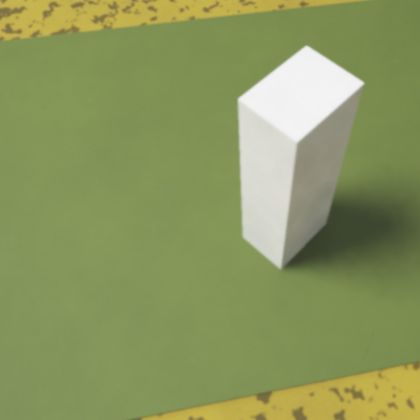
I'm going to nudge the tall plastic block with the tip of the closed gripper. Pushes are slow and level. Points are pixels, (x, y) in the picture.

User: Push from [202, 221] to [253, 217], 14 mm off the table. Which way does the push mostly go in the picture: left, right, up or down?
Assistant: right

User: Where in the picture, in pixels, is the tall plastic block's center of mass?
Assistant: [291, 175]

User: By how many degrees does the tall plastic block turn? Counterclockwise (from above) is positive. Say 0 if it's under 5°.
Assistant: 0
